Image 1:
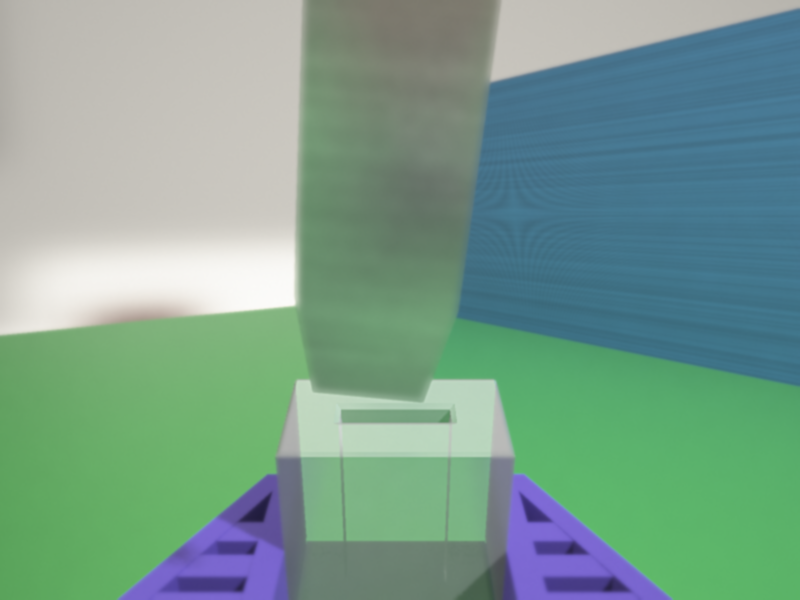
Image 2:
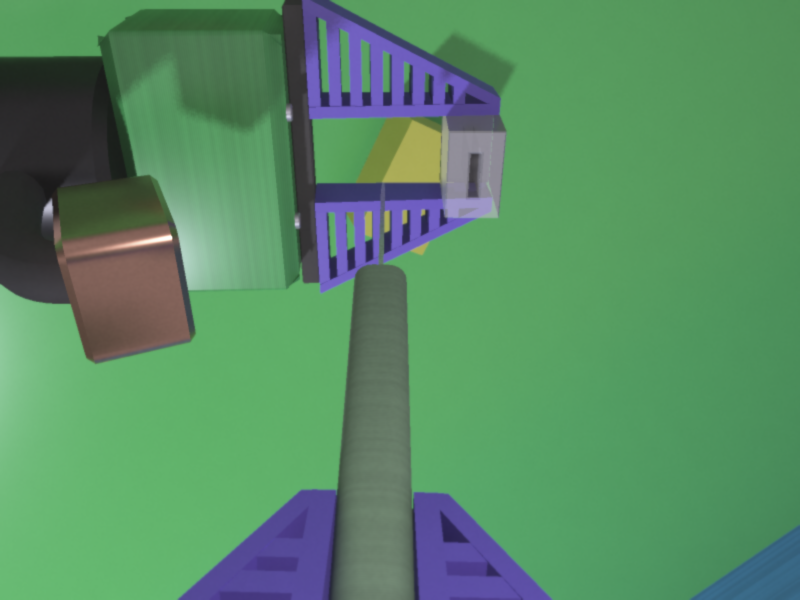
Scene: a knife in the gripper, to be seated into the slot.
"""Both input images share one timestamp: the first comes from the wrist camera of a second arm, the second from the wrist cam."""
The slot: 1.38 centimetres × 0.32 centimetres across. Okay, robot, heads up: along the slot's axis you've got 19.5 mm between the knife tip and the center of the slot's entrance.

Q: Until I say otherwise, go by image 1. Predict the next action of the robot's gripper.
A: Swing the knife's back end 5° left, pivoting on its tip. Shift the knife 2.5 mm right and 26.5 mm away from the camera. Then slide it straight in.
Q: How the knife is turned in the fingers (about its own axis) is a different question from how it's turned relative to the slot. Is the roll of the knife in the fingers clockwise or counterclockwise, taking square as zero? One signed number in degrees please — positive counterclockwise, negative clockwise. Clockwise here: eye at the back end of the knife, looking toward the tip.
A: 0
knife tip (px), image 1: [368, 395]
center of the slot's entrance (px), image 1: [395, 412]
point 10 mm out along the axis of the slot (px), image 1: [395, 341]
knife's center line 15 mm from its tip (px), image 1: [384, 206]
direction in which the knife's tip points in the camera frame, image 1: [-0.09, 0.91, 0.41]
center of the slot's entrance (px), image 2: [474, 176]
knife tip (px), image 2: [382, 196]
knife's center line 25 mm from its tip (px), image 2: [381, 246]
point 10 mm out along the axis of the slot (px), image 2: [478, 189]
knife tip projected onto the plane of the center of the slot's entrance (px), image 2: [384, 169]
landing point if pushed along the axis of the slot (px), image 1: [372, 583]
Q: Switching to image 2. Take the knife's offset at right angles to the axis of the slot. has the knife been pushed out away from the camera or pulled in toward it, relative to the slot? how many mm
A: pulled in toward the camera, 5.3 mm
